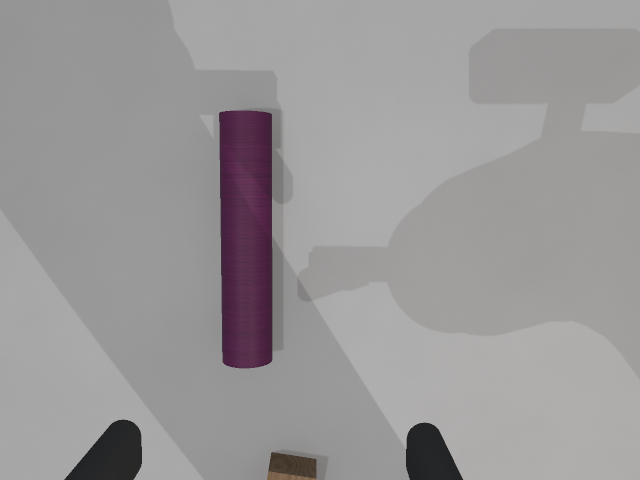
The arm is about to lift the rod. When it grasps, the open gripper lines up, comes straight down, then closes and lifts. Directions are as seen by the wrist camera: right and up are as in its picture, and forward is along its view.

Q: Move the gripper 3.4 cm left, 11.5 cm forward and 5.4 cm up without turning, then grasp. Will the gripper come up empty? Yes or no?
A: No
